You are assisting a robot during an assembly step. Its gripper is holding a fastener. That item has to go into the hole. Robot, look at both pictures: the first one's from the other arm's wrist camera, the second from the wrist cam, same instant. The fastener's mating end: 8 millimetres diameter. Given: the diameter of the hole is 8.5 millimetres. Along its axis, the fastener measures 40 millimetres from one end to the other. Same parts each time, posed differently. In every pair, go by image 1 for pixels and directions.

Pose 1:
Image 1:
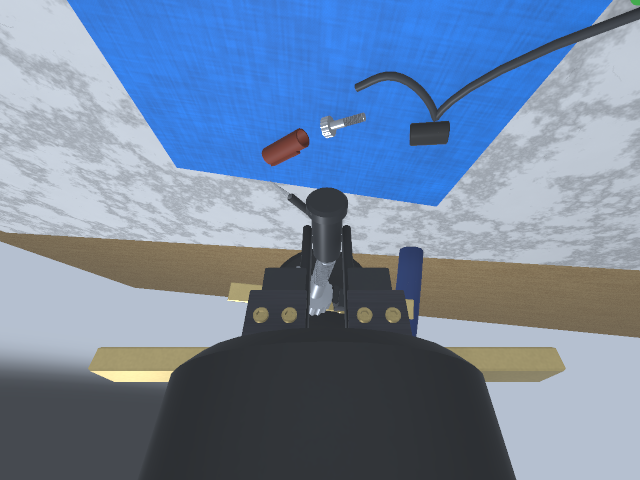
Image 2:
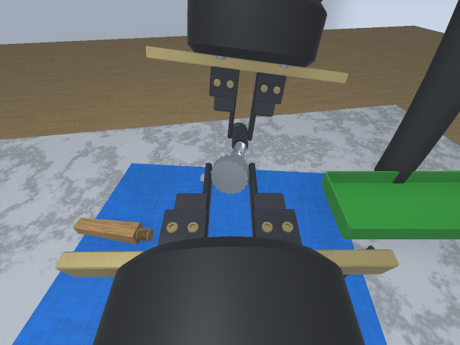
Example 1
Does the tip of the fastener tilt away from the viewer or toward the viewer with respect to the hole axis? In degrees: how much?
1° toward

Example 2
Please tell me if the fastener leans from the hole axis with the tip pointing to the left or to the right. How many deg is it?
11° right

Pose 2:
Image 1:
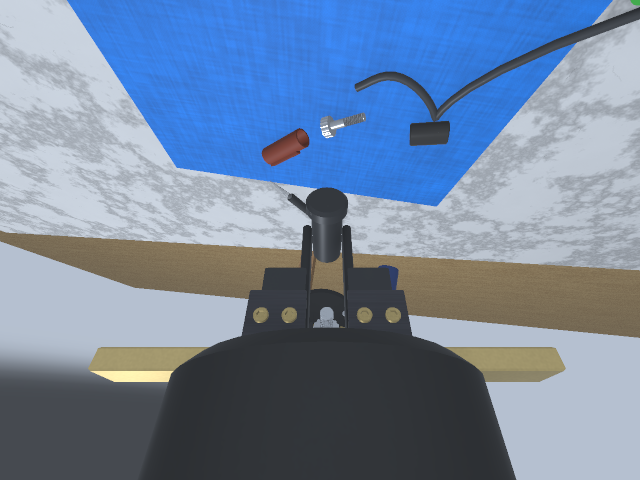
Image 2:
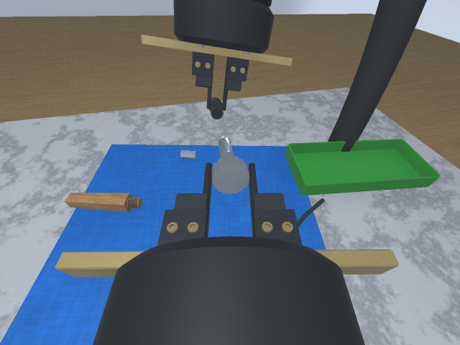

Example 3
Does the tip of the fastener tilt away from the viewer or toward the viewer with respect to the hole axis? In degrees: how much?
3° toward

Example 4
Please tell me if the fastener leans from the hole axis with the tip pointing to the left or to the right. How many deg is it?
1° right

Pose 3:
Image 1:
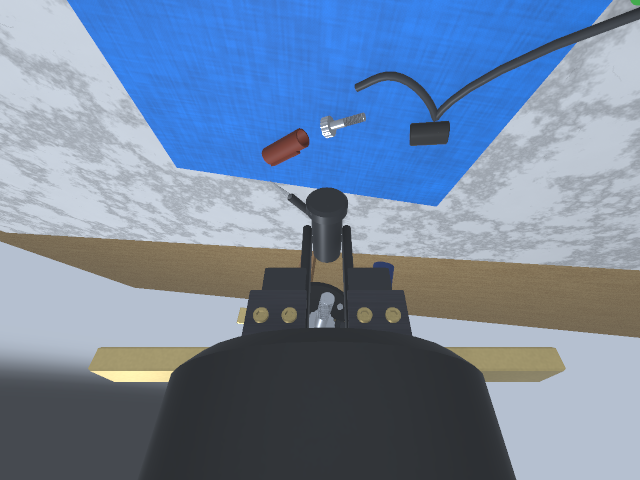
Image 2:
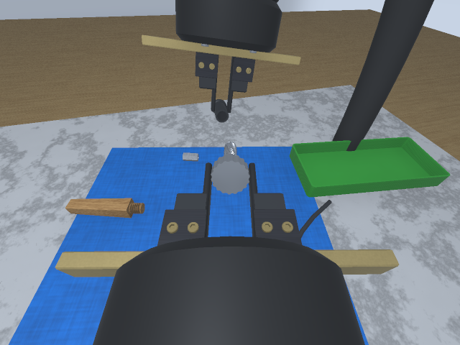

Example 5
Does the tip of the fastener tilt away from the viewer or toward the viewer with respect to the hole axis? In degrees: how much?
3° away

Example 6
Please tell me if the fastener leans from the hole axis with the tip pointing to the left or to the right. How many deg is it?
8° right

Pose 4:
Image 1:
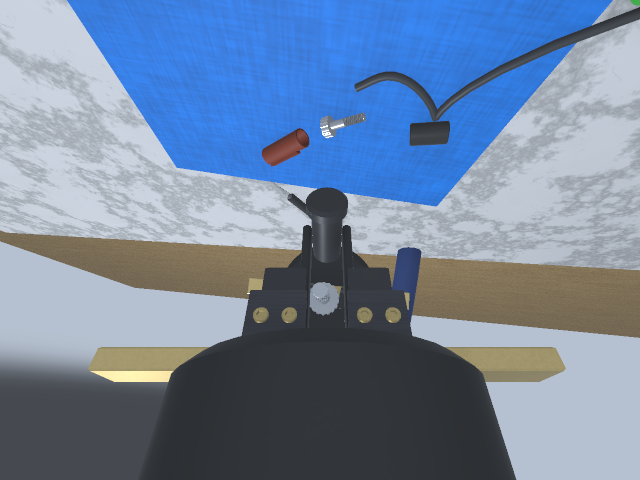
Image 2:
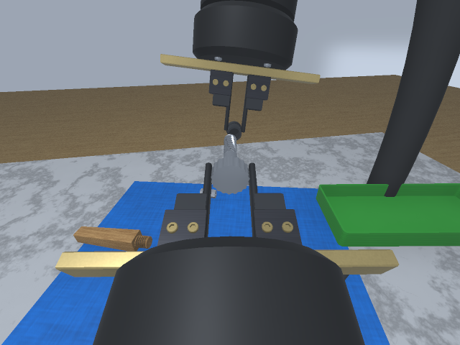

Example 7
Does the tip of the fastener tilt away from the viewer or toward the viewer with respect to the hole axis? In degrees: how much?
20° toward

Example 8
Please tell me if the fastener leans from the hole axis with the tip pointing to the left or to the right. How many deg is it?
3° left

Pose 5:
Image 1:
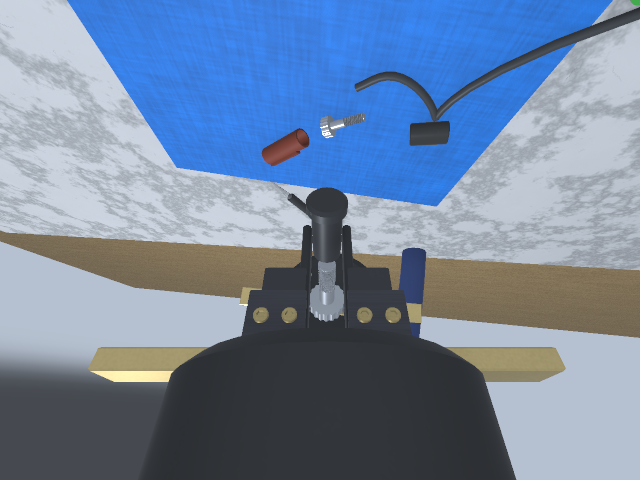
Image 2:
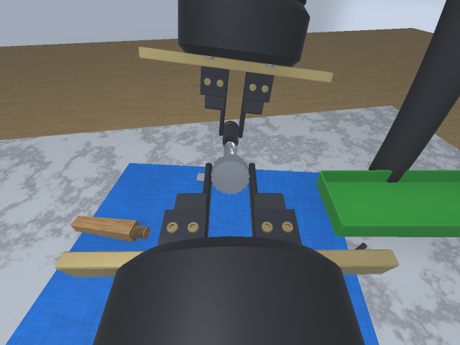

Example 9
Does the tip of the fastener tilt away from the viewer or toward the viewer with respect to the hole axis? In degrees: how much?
0°

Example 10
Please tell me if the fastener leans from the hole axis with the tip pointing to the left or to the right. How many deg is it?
0°
